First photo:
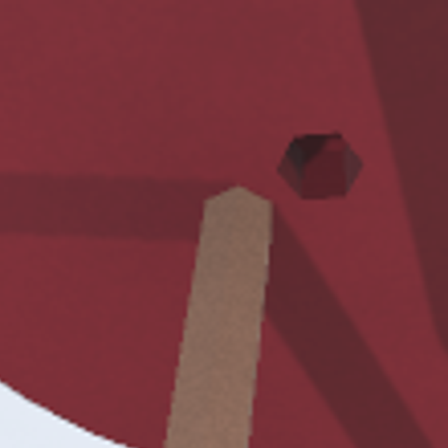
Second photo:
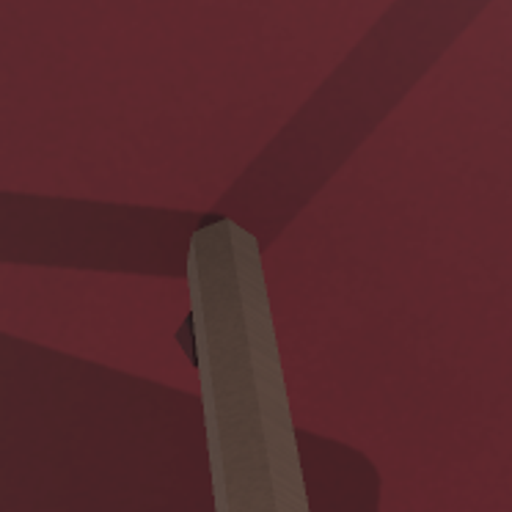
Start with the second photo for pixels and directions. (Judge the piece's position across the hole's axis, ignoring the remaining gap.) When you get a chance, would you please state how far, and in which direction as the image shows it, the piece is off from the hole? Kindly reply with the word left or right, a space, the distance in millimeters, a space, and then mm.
right 0.9 mm
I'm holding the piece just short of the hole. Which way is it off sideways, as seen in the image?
Right.
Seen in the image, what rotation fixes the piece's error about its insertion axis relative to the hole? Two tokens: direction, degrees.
clockwise 22
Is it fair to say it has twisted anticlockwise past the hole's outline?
Yes
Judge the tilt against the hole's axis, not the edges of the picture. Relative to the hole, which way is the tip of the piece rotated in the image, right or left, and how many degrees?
Left, 2 degrees
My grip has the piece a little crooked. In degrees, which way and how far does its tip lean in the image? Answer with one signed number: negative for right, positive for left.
2°
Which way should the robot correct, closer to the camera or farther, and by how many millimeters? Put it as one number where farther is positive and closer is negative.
+7.2 mm
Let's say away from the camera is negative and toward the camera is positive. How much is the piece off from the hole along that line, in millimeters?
+7.2 mm
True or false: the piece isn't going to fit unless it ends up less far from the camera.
False
